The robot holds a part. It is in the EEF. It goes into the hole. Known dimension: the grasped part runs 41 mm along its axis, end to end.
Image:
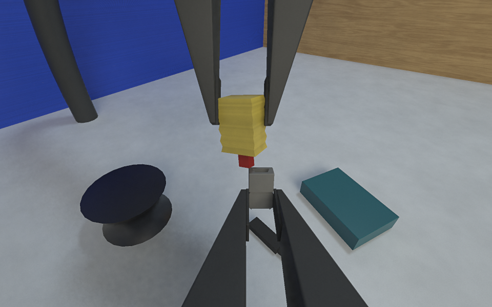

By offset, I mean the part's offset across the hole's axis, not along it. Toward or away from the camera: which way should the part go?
Toward the camera
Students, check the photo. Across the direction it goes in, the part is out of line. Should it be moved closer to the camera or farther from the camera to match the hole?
Closer
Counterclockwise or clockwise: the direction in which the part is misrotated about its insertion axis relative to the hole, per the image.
clockwise
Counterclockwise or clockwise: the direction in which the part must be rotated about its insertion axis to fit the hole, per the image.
counterclockwise
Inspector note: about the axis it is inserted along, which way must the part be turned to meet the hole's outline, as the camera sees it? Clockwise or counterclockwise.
counterclockwise
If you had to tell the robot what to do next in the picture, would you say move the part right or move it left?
I'd say move it right.
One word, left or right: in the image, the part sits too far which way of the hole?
left
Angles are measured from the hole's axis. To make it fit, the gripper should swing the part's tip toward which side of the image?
Left
